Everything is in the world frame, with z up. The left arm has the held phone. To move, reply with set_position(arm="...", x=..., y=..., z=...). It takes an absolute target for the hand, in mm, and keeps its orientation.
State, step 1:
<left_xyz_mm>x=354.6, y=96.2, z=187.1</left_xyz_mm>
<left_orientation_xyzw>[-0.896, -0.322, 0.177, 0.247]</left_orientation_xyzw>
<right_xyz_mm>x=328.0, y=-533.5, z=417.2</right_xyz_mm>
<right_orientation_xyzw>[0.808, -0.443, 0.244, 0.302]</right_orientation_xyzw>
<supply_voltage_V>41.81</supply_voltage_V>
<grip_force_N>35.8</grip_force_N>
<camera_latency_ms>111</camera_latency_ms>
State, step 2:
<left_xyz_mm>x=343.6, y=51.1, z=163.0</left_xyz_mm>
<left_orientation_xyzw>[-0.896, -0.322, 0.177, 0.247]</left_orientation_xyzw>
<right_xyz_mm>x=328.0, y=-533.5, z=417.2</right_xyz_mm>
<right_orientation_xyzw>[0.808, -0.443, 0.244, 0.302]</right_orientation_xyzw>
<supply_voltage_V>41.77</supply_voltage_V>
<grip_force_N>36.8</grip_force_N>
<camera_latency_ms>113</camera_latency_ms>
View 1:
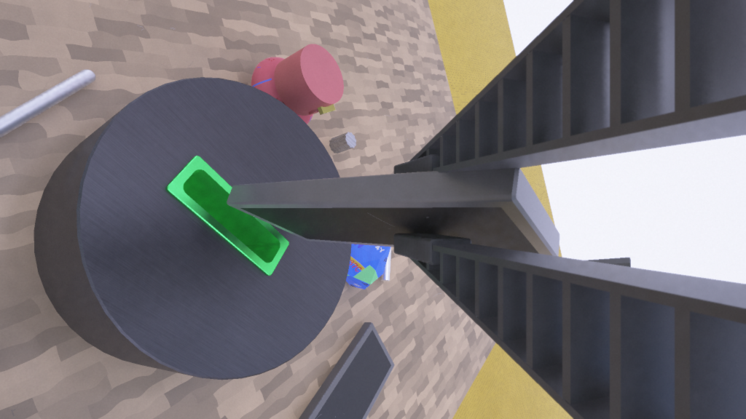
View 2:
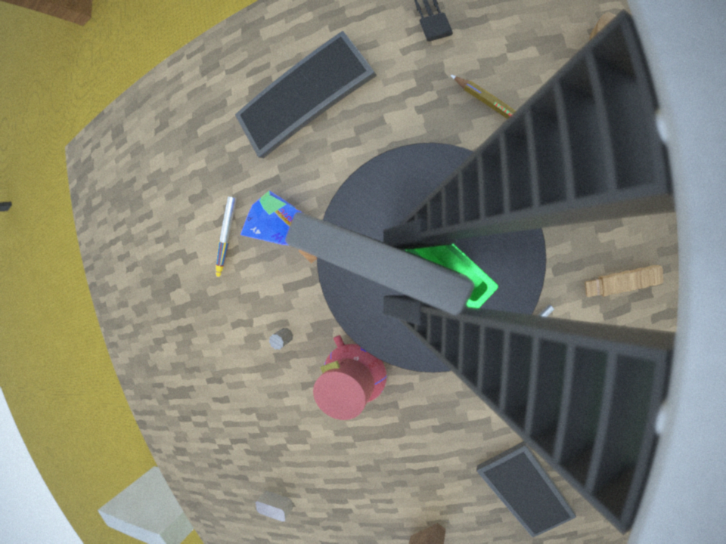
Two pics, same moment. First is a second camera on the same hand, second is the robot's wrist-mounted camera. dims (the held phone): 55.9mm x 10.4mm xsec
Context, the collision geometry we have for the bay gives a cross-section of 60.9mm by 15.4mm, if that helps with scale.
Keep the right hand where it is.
set_position(arm="right", x=328.0, y=-533.5, z=417.2)
